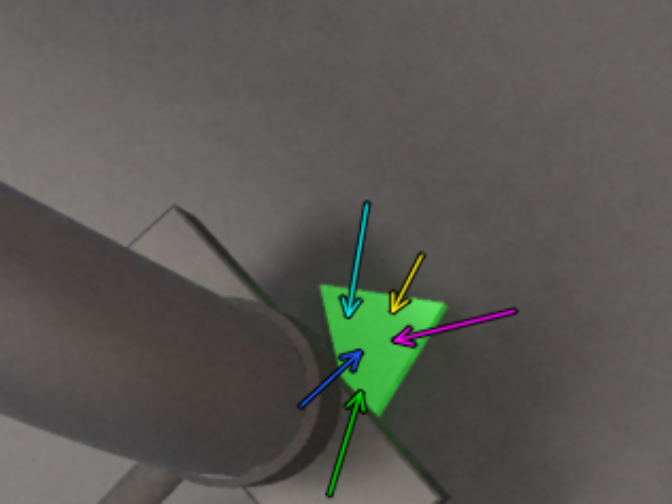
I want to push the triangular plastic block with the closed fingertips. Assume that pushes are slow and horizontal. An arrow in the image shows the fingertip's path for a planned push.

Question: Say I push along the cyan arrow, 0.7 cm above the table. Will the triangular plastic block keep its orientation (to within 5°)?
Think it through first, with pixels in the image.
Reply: The push goes from [367, 203] to [348, 315].
In the image, it goes mostly down.
The center of mass is at [376, 344].
The push's line passes left of the center of mass.
Pushing down, left of the center of mass, turns it counterclockwise.
Answer: No.
